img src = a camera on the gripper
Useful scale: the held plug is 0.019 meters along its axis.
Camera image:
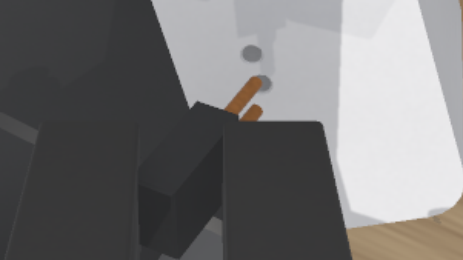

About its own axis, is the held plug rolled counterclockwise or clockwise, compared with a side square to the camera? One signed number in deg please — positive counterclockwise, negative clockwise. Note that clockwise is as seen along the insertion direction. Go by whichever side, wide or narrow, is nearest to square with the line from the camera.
30.4
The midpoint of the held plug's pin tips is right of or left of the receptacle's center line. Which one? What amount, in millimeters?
right, 0.6 mm
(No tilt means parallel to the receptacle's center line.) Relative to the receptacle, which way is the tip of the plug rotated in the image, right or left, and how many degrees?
Right, 19.9 degrees
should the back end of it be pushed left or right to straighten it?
right
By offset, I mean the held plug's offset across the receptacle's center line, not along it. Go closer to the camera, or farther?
Closer.
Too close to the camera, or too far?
Too far.
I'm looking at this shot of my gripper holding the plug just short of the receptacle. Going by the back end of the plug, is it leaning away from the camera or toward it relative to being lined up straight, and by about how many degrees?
Away from the camera, 9.3°
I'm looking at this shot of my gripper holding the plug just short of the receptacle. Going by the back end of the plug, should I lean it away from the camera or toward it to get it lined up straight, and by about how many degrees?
Toward the camera, 9.3°
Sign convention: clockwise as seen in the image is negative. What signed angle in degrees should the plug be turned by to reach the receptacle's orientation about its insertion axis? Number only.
16.7
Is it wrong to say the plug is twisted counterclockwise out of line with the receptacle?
Yes
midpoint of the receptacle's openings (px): (256, 69)
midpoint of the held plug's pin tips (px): (256, 96)
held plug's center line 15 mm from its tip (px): (178, 189)
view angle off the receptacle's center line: 33.4 degrees
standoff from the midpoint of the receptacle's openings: 2.8 mm
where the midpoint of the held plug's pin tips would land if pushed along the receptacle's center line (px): (259, 80)
